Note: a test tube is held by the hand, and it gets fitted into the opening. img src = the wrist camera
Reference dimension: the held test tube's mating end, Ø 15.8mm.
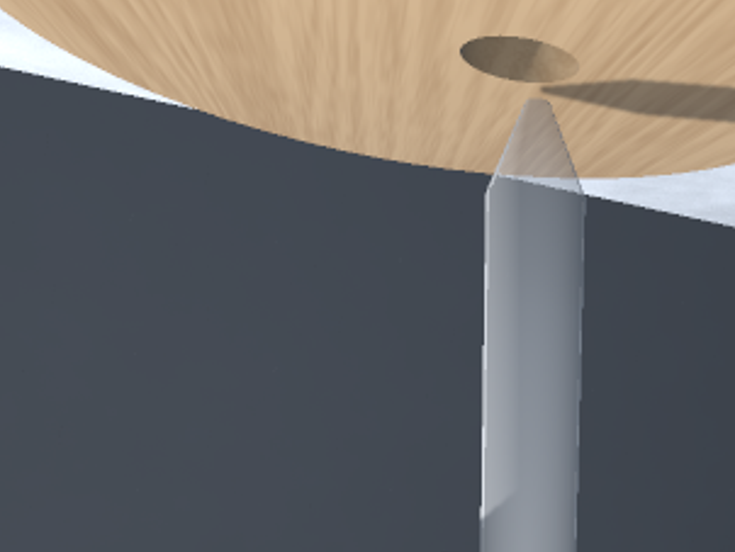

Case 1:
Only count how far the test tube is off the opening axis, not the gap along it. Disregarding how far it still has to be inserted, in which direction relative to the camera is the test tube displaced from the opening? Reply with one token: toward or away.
away
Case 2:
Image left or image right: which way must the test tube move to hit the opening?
Image left
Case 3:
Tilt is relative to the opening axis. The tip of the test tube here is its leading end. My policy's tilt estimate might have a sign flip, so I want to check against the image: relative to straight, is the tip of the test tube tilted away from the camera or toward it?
The tip is tilted away from the camera.
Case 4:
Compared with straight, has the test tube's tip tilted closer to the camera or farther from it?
Farther from the camera.
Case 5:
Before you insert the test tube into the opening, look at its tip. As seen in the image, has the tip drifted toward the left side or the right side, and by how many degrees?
The left side, 3 degrees
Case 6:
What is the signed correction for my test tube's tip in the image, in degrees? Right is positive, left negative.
3°
